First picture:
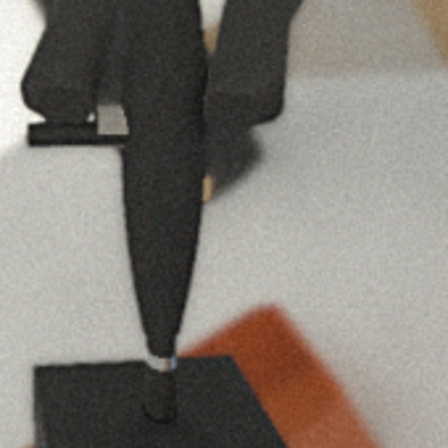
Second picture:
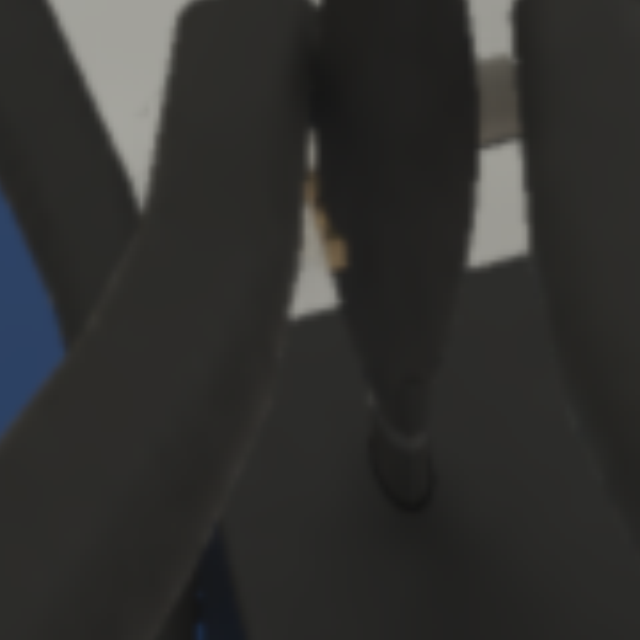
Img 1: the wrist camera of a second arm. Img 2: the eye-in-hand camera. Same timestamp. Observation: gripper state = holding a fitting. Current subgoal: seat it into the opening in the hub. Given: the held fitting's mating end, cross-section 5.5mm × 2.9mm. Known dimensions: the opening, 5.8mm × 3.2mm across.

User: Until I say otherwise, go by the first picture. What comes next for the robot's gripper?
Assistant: It's lined up and straight, so slide it straight in.

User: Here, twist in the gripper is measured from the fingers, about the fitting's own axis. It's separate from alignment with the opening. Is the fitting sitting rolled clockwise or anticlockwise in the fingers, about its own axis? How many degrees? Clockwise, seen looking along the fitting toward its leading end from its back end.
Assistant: anticlockwise, 16.9°

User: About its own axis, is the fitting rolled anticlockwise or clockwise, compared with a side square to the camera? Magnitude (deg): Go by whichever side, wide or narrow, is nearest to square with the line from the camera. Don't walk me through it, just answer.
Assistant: anticlockwise, 10.0°
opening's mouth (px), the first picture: (159, 410)
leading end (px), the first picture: (160, 409)
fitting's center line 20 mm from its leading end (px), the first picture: (162, 204)
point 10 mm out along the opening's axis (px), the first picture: (161, 310)
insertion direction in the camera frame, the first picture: [-0.01, 0.97, 0.26]
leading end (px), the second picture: (400, 456)
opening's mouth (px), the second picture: (401, 460)
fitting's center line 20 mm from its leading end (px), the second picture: (397, 220)
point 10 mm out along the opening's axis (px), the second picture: (399, 347)
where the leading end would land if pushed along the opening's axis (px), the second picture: (400, 458)
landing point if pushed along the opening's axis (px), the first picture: (160, 410)
